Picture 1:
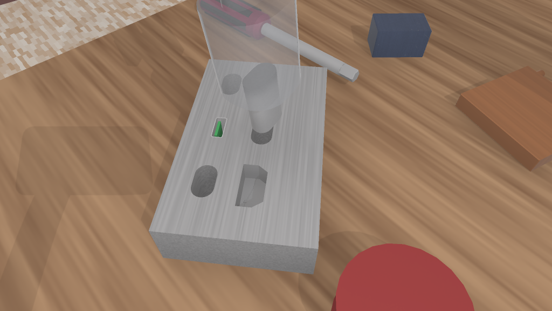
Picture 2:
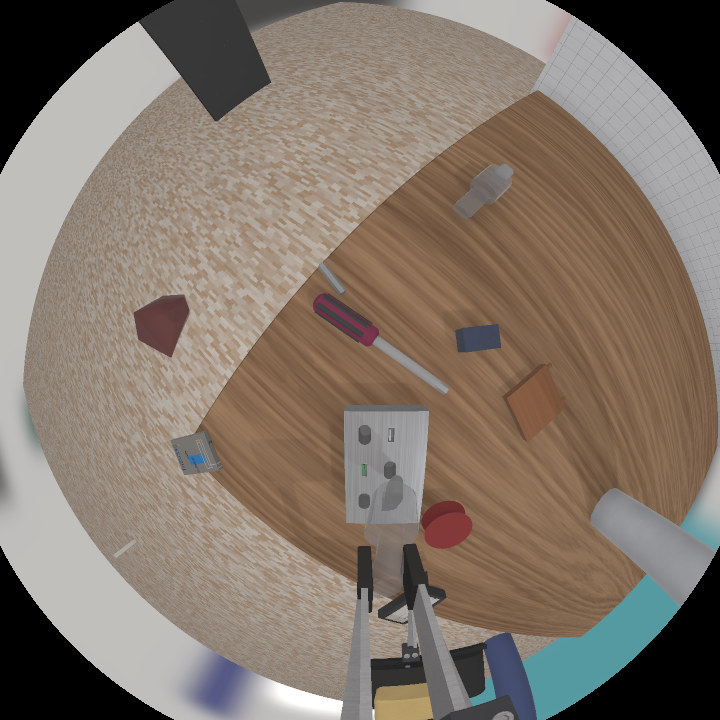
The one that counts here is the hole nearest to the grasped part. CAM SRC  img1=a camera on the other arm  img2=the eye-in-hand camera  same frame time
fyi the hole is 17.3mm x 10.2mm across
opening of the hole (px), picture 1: [262, 130]
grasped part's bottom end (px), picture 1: [267, 120]
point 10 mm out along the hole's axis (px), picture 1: [261, 116]
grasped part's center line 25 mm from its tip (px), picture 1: [260, 79]
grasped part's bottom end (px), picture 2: [394, 482]
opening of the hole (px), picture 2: [390, 470]
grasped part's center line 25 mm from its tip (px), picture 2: [393, 500]
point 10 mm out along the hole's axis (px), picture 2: [390, 475]
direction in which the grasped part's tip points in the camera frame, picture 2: [0.15, -0.07, 0.99]
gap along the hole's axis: 13 mm
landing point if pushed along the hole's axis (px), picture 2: [393, 475]
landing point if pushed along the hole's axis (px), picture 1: [267, 139]
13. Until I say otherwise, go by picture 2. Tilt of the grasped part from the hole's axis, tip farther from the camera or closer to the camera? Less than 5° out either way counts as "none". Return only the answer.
none
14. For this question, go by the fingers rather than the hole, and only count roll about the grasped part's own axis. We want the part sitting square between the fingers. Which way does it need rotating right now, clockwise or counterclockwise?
It needs rotating counterclockwise, by 29°.
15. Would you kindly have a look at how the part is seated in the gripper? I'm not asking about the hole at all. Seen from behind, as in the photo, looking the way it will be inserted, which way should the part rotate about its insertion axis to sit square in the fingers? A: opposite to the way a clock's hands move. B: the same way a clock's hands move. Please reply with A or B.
A
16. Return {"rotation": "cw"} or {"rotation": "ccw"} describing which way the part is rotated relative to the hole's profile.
{"rotation": "cw"}
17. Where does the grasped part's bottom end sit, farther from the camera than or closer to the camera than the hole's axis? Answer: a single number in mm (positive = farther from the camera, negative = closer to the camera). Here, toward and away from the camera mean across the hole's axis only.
6
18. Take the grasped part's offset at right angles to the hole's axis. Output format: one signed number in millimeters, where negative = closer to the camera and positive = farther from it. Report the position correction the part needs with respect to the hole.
-6
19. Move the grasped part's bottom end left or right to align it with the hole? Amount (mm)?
2 mm left
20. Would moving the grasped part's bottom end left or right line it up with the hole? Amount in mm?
2 mm left
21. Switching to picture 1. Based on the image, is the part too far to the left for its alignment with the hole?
No
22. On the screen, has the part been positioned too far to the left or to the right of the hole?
It has been positioned too far to the right.
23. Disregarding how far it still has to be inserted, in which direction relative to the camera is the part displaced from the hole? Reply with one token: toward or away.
toward
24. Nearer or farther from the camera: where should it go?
farther
